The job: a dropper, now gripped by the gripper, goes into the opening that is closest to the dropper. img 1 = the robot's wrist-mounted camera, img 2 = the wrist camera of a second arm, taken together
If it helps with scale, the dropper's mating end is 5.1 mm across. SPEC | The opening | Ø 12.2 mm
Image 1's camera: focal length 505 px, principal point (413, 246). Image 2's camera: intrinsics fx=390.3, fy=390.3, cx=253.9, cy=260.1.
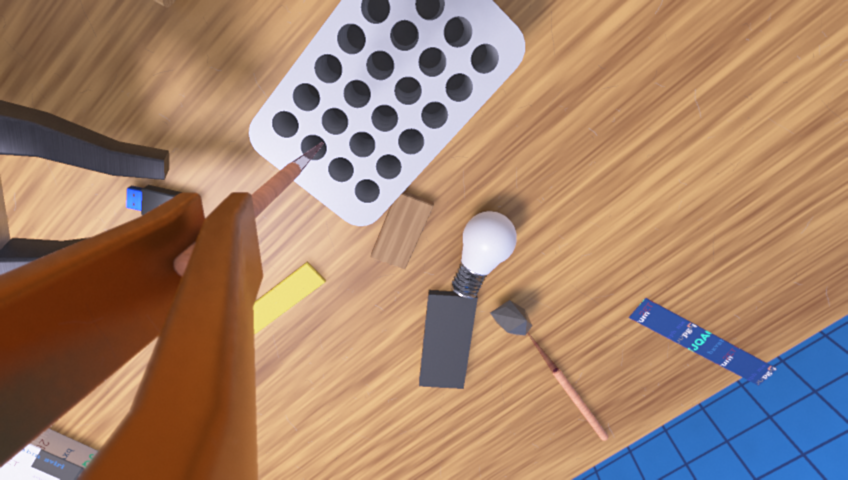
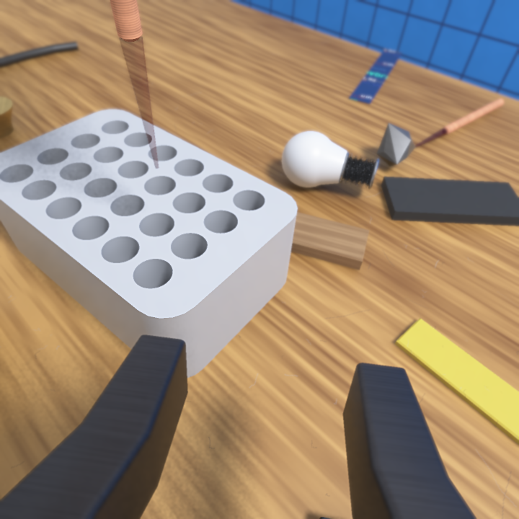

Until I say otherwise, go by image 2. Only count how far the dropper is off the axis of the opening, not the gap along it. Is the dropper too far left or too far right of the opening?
right
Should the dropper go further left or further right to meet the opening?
left
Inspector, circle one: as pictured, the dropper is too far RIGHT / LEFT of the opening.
Right
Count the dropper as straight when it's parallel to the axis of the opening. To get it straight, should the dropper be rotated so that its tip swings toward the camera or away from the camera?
Toward the camera
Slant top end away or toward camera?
away
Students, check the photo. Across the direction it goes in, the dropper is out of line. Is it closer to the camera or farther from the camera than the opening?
Closer
